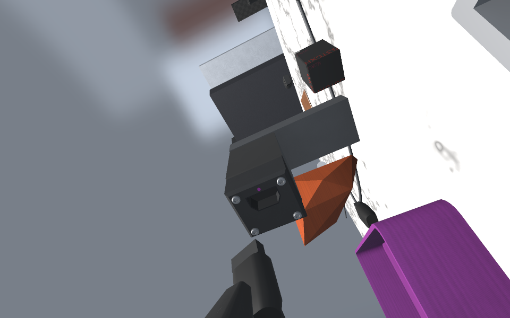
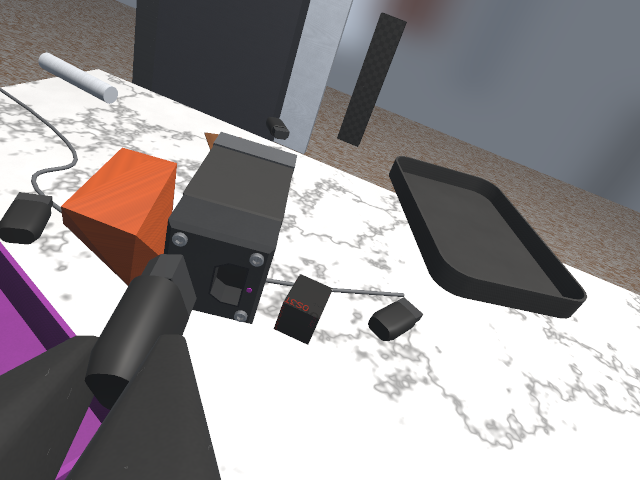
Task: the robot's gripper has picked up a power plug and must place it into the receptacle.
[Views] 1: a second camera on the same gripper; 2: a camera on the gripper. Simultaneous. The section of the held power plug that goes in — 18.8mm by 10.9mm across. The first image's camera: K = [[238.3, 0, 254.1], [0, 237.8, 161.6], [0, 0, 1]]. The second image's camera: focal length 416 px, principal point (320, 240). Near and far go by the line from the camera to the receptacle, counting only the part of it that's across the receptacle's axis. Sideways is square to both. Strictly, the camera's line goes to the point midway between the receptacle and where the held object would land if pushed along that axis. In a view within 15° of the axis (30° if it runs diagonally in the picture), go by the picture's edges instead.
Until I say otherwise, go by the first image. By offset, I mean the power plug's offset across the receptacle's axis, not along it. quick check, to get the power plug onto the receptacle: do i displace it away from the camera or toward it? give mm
toward the camera, 20.9 mm

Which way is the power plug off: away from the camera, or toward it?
away

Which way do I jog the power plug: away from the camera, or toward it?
toward

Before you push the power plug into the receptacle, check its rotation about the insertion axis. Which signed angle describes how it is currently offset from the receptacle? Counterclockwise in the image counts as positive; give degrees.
+18°

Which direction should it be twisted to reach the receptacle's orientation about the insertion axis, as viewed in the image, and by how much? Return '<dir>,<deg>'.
clockwise,18

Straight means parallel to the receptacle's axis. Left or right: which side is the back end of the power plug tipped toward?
Right

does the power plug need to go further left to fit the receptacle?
no

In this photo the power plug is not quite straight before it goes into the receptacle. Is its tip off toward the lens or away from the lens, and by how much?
Away from the lens, 2°
